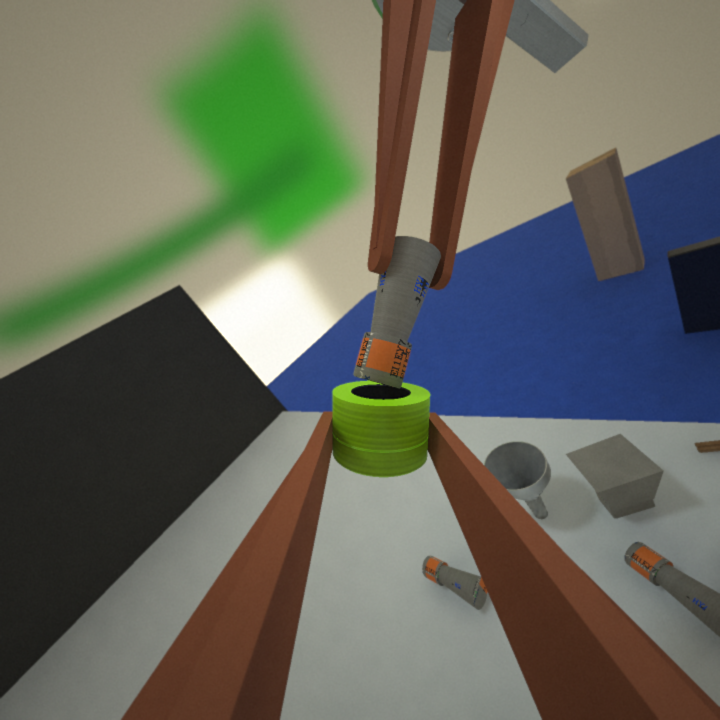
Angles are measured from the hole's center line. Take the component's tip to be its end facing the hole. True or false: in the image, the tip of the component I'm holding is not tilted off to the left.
False
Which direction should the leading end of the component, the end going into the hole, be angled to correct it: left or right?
right
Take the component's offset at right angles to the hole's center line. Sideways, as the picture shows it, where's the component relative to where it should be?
Too far left
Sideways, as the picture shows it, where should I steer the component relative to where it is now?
Further right
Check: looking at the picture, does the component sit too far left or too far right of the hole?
Too far left
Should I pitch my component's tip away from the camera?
Yes.
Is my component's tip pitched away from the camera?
No.
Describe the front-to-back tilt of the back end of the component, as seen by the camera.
Leaning away from the camera
